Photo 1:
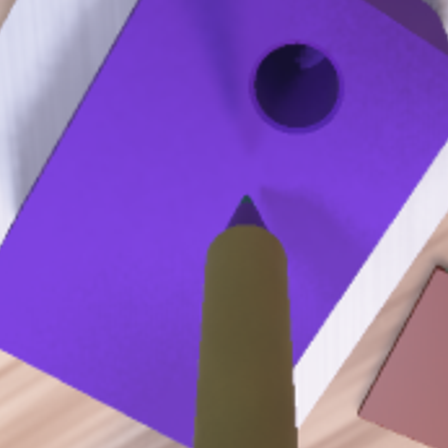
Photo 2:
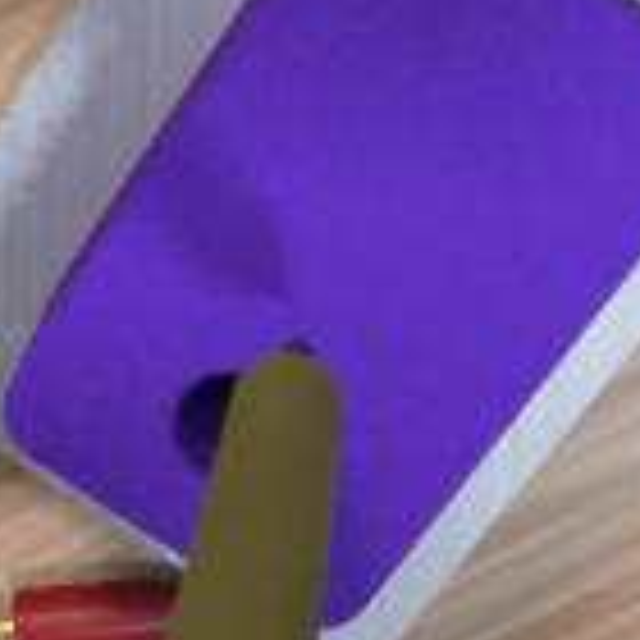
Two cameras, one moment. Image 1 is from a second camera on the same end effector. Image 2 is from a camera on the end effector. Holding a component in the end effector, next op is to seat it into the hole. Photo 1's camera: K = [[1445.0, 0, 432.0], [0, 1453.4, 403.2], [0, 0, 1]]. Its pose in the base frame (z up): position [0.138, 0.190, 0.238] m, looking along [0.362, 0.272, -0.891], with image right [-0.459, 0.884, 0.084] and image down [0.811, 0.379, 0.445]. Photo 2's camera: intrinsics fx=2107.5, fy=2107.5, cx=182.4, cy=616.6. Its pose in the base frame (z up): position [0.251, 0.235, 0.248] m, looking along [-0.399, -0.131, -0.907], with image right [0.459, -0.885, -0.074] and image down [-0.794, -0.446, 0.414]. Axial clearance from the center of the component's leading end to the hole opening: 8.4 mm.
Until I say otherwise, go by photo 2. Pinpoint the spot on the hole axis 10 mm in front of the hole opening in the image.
x=224, y=464
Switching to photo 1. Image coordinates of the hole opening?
x=296, y=87
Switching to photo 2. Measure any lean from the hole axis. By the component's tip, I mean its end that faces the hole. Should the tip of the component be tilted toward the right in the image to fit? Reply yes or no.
no
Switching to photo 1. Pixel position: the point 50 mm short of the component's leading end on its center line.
x=246, y=367
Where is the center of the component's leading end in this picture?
x=246, y=197
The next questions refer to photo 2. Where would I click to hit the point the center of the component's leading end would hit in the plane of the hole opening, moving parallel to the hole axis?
x=302, y=313
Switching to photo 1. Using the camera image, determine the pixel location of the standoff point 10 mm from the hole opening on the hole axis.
x=296, y=107
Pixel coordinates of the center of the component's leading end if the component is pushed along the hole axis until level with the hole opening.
x=248, y=178
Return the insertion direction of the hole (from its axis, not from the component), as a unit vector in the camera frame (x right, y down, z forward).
[-0.08, -0.45, 0.89]
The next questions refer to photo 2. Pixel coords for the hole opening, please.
x=230, y=430
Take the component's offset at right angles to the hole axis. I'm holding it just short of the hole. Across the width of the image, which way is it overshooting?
To the right.
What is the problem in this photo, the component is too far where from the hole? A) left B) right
B
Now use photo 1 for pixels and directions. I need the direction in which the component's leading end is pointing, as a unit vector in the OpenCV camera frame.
[-0.11, -0.47, 0.88]
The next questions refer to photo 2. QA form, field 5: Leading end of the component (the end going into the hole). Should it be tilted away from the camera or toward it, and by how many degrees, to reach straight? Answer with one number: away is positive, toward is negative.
-2°
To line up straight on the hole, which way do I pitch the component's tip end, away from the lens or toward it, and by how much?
Toward the lens, 2°
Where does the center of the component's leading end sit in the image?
x=300, y=338
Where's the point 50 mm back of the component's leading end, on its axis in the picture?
x=267, y=516
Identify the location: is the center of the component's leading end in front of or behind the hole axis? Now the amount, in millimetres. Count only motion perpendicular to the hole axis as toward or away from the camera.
in front, 13.1 mm
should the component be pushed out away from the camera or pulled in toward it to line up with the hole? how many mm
pushed out away from the camera, 13.1 mm
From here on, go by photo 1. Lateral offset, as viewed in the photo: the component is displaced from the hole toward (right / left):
Left
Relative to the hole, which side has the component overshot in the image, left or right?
Left
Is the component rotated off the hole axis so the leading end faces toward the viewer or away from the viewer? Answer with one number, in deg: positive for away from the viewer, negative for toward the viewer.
-2
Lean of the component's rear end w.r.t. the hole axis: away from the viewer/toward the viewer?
away
